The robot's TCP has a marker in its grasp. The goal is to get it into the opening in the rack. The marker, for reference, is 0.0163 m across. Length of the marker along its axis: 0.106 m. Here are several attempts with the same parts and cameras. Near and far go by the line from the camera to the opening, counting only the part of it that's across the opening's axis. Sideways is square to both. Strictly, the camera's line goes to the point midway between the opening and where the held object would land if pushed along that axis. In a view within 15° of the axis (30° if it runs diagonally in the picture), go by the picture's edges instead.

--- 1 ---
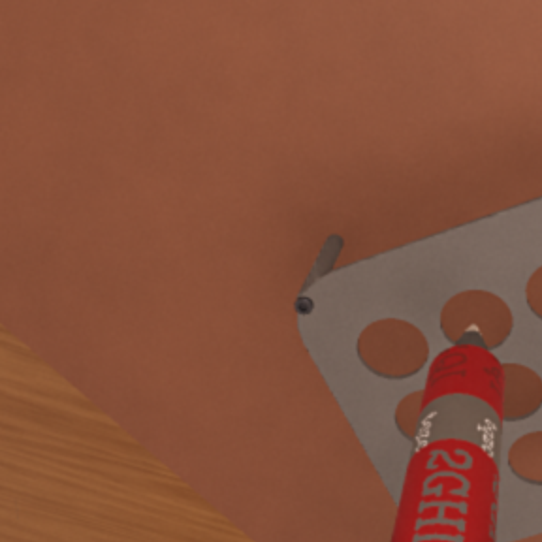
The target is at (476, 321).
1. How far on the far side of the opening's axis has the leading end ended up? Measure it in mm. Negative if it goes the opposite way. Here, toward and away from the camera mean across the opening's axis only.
-3

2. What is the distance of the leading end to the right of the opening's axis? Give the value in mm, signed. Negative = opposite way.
0

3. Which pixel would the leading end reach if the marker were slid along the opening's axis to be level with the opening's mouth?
(475, 311)

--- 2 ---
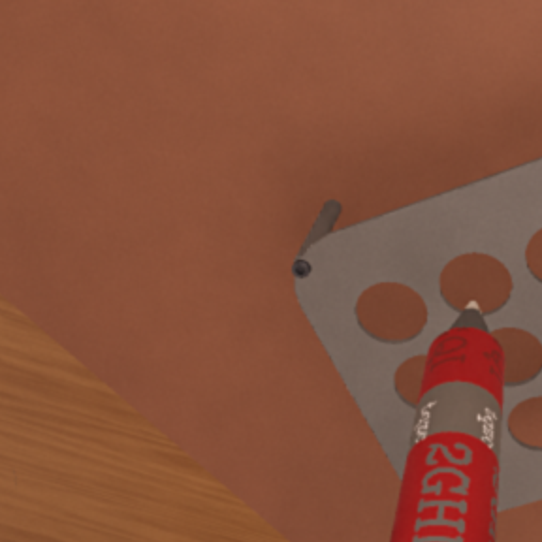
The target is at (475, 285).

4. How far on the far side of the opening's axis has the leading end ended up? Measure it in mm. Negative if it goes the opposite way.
0

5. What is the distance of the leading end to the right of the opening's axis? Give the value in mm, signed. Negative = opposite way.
0

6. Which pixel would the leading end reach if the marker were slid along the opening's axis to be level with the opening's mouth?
(475, 285)

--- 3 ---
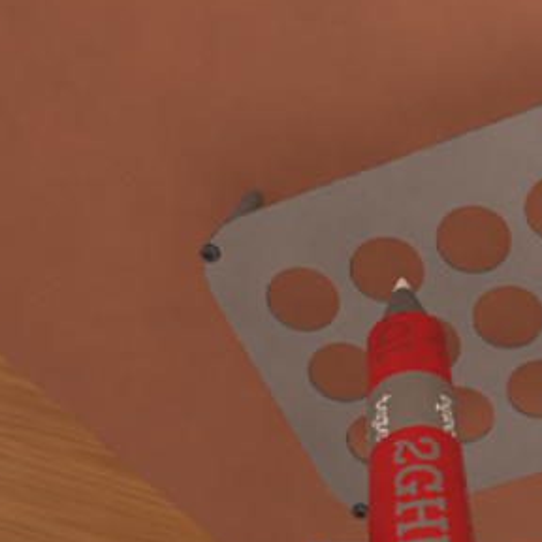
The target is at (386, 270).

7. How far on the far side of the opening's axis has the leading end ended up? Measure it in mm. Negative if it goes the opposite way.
-4

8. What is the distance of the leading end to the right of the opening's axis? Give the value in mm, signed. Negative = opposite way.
+4

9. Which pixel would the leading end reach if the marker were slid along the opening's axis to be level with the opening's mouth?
(407, 262)

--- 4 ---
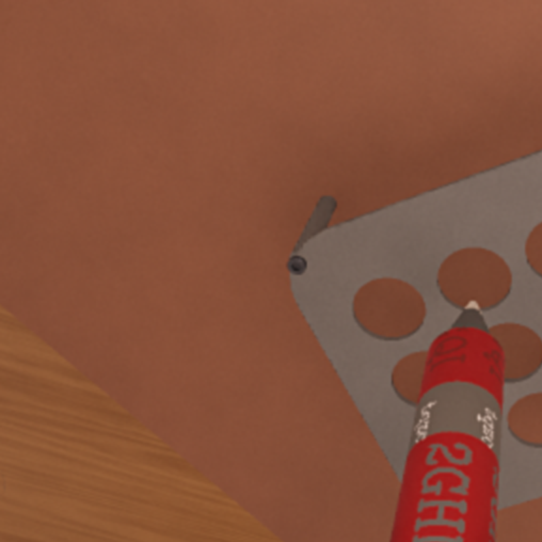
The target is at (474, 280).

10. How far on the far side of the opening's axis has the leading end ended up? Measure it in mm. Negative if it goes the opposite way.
+2

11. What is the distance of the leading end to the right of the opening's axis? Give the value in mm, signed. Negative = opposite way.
0

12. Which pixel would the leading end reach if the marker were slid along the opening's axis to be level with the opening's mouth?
(474, 289)

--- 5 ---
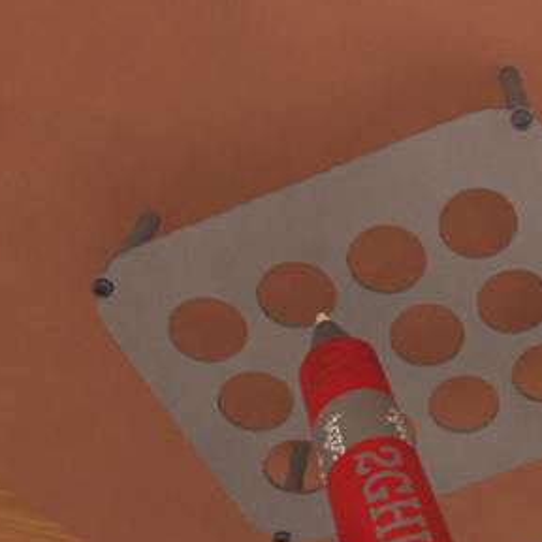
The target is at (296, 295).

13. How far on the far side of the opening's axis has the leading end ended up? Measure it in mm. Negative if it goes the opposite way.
+1

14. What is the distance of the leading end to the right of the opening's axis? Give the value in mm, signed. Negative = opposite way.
+6

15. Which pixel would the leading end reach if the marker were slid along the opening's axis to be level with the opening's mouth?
(323, 306)

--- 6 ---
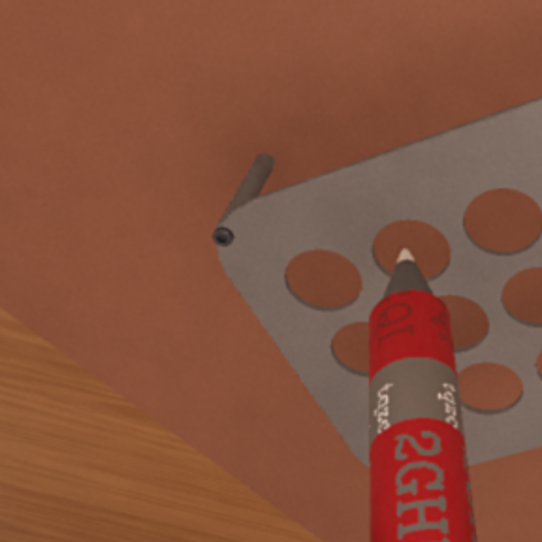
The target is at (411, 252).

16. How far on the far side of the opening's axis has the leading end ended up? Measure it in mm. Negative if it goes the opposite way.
-1

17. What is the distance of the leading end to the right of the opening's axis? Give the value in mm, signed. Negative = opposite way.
-1

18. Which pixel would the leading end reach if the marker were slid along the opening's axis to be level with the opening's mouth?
(406, 247)

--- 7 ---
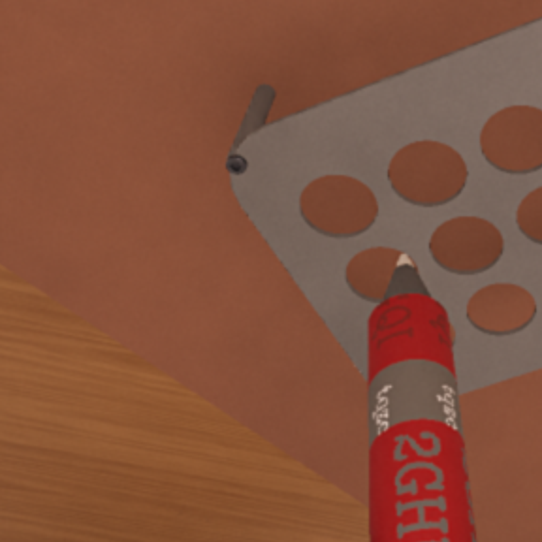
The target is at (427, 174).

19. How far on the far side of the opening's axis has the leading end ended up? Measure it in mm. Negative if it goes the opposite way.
+15

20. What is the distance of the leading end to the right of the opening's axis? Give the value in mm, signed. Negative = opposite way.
-4

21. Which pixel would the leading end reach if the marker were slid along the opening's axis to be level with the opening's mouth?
(406, 225)

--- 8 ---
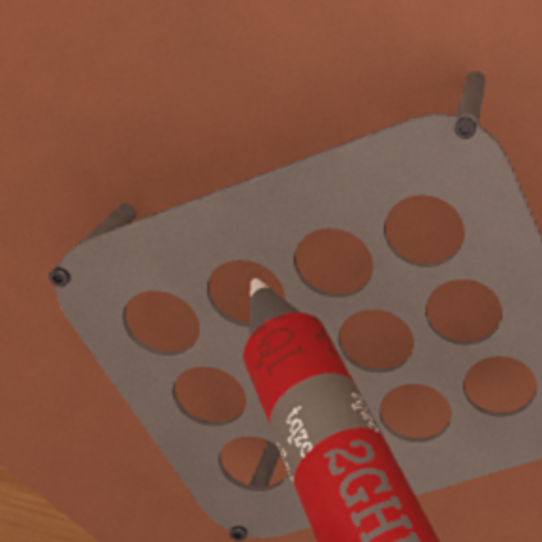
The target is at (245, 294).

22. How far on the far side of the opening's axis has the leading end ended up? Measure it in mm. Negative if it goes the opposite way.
-11

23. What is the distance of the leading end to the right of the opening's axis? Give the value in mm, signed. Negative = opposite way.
0

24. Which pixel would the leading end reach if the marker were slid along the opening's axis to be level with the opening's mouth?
(269, 258)
